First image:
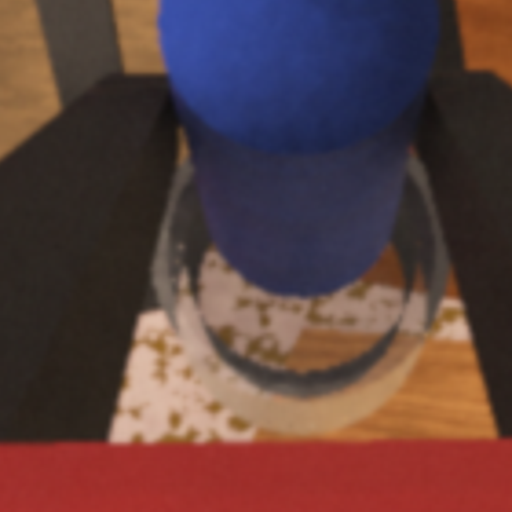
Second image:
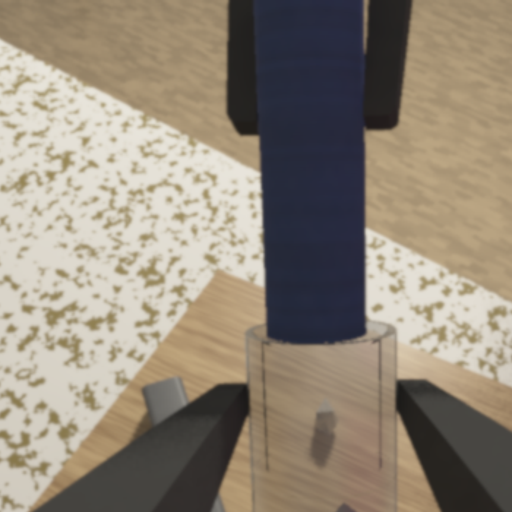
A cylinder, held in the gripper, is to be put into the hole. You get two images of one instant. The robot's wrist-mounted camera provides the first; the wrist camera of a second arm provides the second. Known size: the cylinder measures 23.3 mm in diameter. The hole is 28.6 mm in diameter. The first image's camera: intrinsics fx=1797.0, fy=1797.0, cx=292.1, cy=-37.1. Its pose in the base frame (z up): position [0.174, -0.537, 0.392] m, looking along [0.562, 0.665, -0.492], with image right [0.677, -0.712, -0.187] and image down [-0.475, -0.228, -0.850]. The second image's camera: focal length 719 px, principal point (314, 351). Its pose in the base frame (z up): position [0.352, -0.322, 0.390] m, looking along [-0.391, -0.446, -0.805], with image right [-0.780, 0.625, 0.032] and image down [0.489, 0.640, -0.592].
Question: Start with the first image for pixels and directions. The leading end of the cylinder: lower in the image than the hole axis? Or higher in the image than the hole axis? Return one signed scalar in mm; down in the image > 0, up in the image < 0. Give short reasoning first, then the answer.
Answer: Leading end at (300, 203), hole at (301, 248)
Gap along the axis ≈ 0.1 mm
Pushed straight in, it lands at (300, 203)
Its miss has a component of 44.7 px up in the image
Scale that way ≈ 8.17 px/mm
Offset = 44.7 / 8.17 = 5.5 mm
Answer: -5.5
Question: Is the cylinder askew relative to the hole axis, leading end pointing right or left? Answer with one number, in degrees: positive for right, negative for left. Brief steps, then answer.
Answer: Leading end at (300, 203)
50 mm back along its center line: (299, 96)
If it were straight, that would be at (299, 96)
The difference has a component of 0.0 px left
At about 10.46 px/mm, that's 0.0 / 10.46 = 0.0 mm
Its tail end leans asin(0.0 / 50) = 0° that way
Answer: 0
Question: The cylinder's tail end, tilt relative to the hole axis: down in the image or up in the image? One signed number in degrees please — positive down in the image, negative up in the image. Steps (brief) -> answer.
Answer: Leading end at (300, 203)
50 mm back along its center line: (299, 96)
If it were straight, that would be at (299, 96)
The difference has a component of 0.0 px down in the image
At about 10.13 px/mm, that's 0.0 / 10.13 = 0.0 mm
Its tail end leans asin(0.0 / 50) = 0° that way
Answer: 0
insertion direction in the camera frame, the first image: [0.01, 0.33, 0.94]
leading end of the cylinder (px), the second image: (316, 333)
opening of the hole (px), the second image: (320, 330)
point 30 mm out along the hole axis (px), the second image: (318, 201)
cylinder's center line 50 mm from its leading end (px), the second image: (311, 106)
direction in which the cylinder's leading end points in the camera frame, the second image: [0.02, 0.98, 0.21]
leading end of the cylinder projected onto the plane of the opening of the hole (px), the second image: (316, 334)
